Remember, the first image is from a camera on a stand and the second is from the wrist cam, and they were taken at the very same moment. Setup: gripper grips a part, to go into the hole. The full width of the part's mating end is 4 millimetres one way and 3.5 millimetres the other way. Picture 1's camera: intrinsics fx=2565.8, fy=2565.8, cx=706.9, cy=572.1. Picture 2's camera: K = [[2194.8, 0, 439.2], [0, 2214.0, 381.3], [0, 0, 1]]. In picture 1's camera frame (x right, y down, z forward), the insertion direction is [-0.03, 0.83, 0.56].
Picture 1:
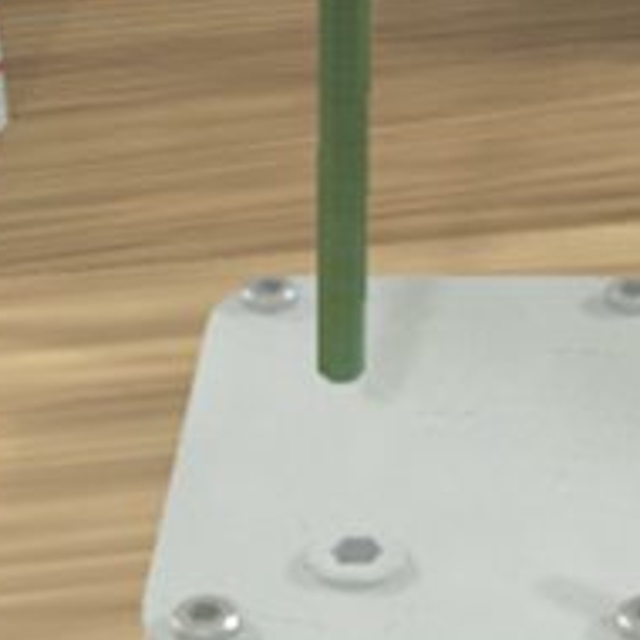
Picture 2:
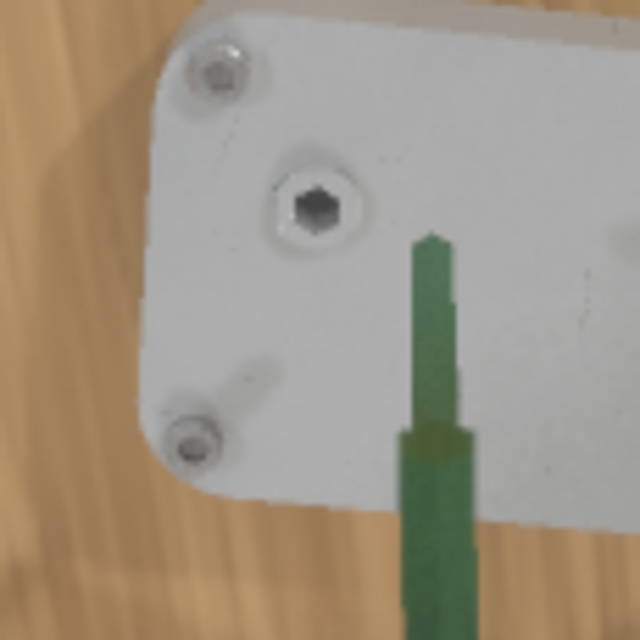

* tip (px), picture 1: (340, 374)
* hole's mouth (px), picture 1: (356, 551)
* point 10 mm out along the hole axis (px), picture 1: (350, 448)
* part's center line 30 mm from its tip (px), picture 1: (344, 35)
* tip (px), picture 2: (431, 254)
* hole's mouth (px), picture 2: (316, 211)
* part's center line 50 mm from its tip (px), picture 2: (438, 588)
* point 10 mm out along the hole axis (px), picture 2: (312, 253)
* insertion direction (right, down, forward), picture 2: [-0.01, -0.42, 0.91]
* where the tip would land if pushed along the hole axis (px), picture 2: (430, 207)
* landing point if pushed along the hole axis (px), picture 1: (347, 487)

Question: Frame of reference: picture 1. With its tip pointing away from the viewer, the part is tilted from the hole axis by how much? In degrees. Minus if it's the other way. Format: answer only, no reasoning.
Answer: 0

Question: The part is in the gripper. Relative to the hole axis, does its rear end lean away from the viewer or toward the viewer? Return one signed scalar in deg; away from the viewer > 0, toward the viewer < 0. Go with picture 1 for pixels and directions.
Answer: 0

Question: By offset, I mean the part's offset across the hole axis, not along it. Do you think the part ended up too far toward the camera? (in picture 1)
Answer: No

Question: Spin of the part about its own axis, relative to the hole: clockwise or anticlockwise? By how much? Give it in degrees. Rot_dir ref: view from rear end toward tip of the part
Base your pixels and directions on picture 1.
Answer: Can't tell exactly from this view: somewhere between 10 degrees clockwise and 18 degrees anticlockwise. I'd look again from closer, or from another side.

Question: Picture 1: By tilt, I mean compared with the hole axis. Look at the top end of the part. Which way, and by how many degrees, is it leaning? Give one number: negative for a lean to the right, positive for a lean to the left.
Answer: -3°

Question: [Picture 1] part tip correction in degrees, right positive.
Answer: 3
